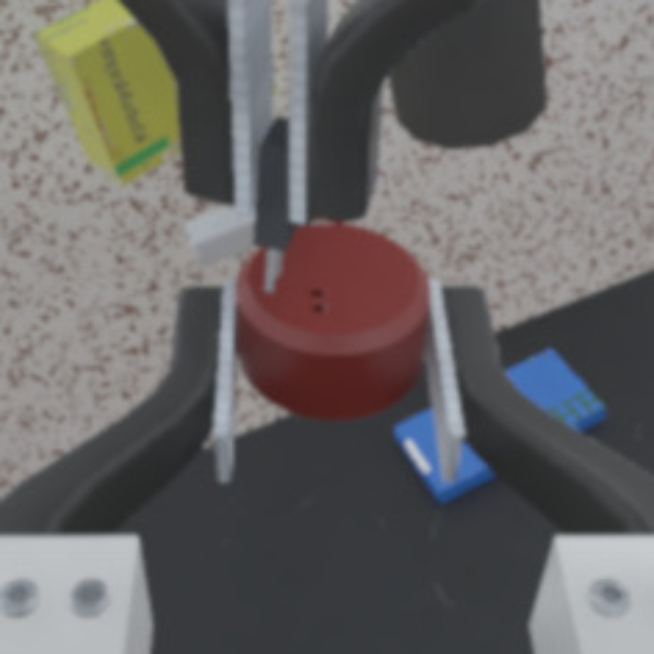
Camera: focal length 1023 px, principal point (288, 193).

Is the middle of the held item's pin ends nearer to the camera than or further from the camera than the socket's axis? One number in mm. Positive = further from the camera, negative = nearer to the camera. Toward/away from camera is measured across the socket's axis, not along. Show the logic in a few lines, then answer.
Tip at (272, 281), socket at (318, 299)
Gap along the axis ≈ 10.9 mm
Pushed straight in, it lands at (273, 338)
Its miss has a component of 39.2 px nearer to the camera
Scale that way ≈ 4.7 px/mm
Offset = 39.2 / 4.7 = 8.3 mm
Answer: -8.3

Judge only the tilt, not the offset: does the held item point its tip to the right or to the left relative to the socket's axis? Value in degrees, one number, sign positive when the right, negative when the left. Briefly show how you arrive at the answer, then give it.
Tip at (272, 281)
20 mm back along its center line: (283, 158)
If it were straight, that would be at (271, 161)
The difference has a component of 11.5 px to the right
At about 7.92 px/mm, that's 11.5 / 7.92 = 1.5 mm
Its tail end leans asin(1.5 / 20) = 4° that way, so its tip points to the left
Answer: -4

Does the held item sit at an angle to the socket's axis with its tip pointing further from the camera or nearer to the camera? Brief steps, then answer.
Tip at (272, 281)
20 mm back along its center line: (283, 158)
If it were straight, that would be at (271, 161)
The difference has a component of 3.5 px further from the camera
At about 4.48 px/mm, that's 3.5 / 4.48 = 0.8 mm
Its tail end leans asin(0.8 / 20) = 2° that way, so its tip points nearer to the camera
Answer: Nearer
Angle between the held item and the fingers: 5 degrees
